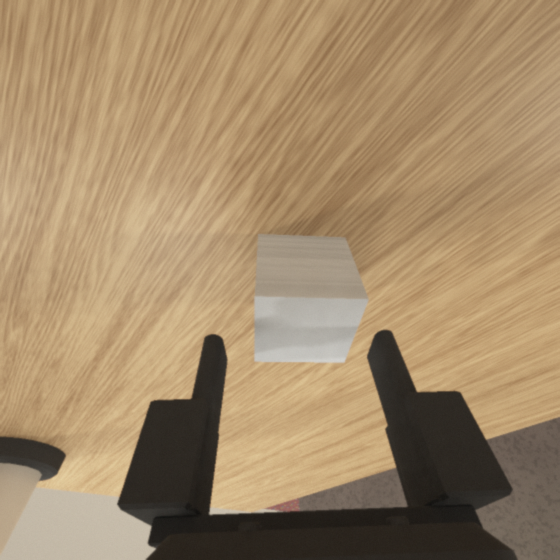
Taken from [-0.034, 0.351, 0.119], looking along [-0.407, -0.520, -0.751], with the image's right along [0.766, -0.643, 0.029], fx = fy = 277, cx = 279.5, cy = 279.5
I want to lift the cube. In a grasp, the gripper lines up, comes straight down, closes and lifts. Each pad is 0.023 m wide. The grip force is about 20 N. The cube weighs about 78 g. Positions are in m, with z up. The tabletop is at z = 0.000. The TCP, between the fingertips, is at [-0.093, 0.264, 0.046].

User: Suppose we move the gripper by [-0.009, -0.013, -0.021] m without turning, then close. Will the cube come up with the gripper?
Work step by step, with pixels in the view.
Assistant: Open fingertips: [236, 334] and [355, 331]
Their height above the table: 0.025 m
Way in: clear.
The fingers overlap it by 0.019 m from their tips.
Width at the pads: 0.044 m
Once gripped, the pads press on it head-on.
Weight: about 78 g
Center of mass: [301, 297], 0.020 m horizontally from the middle of where it's gripped
The pads can hold that.
Answer: Yes.

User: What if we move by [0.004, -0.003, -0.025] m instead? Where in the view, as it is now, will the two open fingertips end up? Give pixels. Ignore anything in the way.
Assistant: [241, 307] and [367, 304]

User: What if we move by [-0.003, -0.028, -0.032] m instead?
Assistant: [263, 325] and [372, 322]

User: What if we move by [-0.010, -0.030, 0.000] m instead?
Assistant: [256, 381] and [380, 377]

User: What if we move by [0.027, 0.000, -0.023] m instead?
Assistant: [271, 284] and [408, 281]

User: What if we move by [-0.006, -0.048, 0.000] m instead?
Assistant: [283, 391] and [400, 388]

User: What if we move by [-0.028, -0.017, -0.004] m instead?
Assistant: [214, 376] and [336, 373]
